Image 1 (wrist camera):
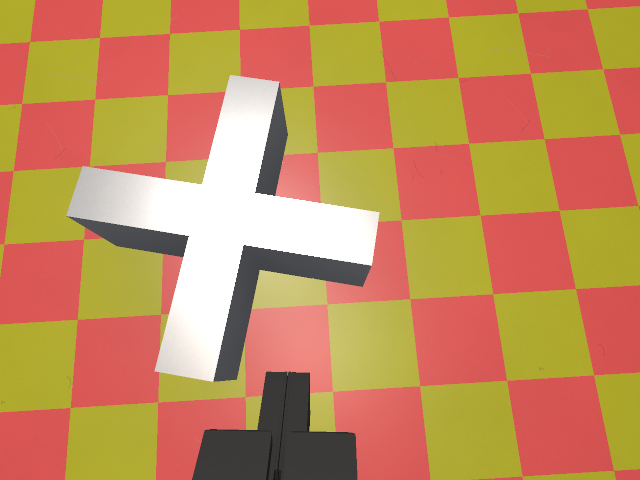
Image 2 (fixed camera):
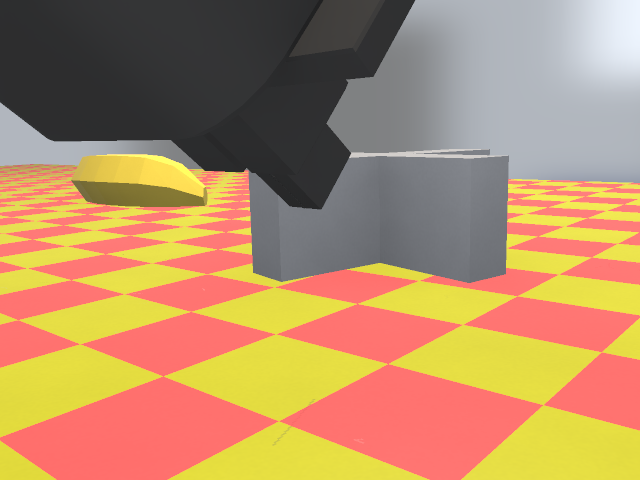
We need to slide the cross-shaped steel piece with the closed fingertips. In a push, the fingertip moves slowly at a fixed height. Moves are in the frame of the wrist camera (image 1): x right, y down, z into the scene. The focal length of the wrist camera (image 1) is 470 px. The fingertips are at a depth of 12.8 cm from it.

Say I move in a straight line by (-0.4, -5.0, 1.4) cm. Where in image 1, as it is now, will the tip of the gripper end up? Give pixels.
(278, 212)

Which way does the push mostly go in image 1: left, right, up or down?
up

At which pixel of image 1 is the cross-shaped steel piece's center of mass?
(233, 231)

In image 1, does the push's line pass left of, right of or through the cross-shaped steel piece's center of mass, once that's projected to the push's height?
Right of it

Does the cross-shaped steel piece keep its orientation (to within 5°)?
No
